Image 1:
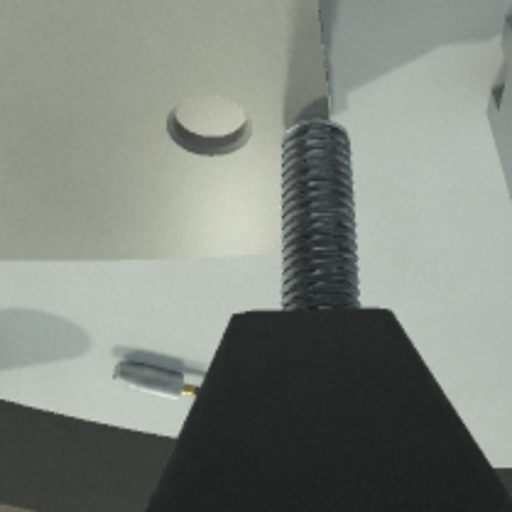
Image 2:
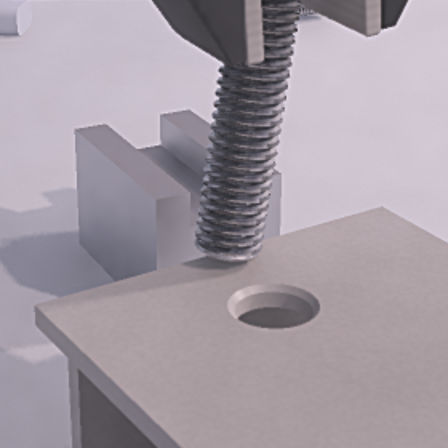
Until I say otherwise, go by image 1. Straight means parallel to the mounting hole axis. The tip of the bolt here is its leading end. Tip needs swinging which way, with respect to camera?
Away from the camera.
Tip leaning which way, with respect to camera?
Toward the camera.
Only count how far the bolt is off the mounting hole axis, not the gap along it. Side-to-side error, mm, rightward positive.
15.0 mm
